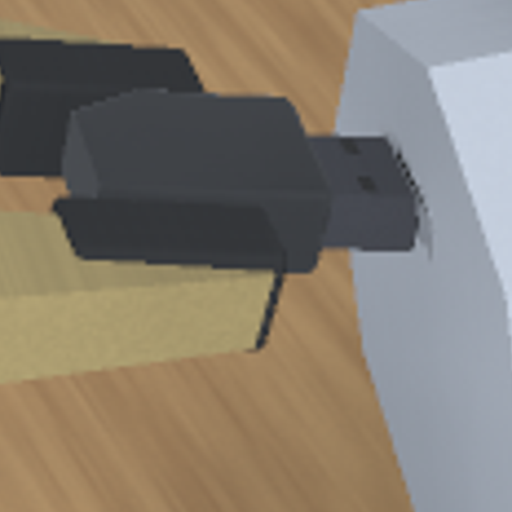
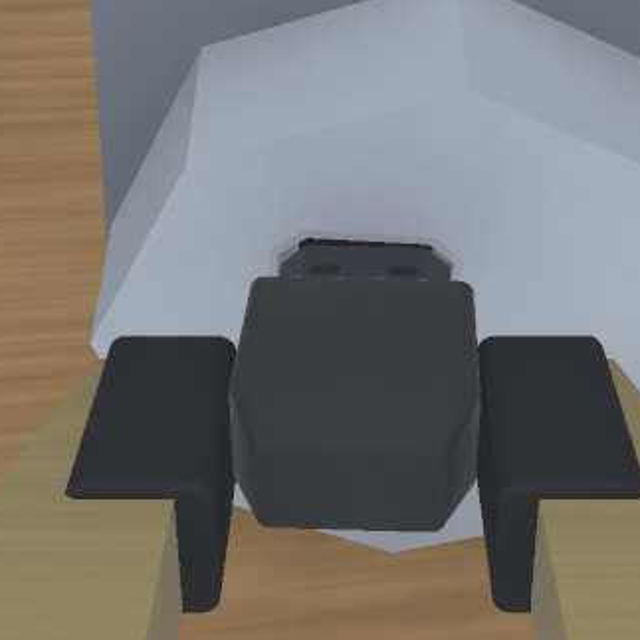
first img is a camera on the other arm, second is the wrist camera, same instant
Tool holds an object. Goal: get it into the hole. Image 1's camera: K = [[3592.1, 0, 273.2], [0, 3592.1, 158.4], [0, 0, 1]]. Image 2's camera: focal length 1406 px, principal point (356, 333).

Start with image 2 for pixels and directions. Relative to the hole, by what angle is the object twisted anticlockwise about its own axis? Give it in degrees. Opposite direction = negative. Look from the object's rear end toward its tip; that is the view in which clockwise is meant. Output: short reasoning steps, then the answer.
Across its tip, its midline runs from (281, 266) to (450, 270)
Matched to the hole, that would run from (281, 261) to (449, 276)
So it's rolled about 4° anticlockwise
So: 4
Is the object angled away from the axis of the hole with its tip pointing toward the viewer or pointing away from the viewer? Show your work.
If it were straight, the object would be seen about 44° from end-on
It's seen about 29° from end-on
Its rear end leans 44 - 29 = 15° toward the viewer, so its tip points away from the viewer
So: away
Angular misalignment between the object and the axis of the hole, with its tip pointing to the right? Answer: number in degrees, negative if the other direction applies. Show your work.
Tip at (365, 268)
20 mm back along its center line: (356, 406)
If it were straight, that would be at (367, 457)
The difference has a component of 10.3 px to the left
At about 13.91 px/mm, that's 10.3 / 13.91 = 0.7 mm
Its rear end leans asin(0.7 / 20) = 2° that way, so its tip points to the right
So: 2
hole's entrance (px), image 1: (406, 187)
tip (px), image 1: (398, 187)
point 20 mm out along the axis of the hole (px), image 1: (193, 232)
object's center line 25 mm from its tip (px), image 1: (130, 178)
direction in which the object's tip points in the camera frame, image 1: [0.95, 0.03, 0.30]
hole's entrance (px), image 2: (365, 263)
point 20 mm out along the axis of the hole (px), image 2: (367, 450)
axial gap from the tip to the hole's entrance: 0.8 mm
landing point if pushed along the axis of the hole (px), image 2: (365, 261)
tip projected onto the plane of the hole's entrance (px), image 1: (406, 185)
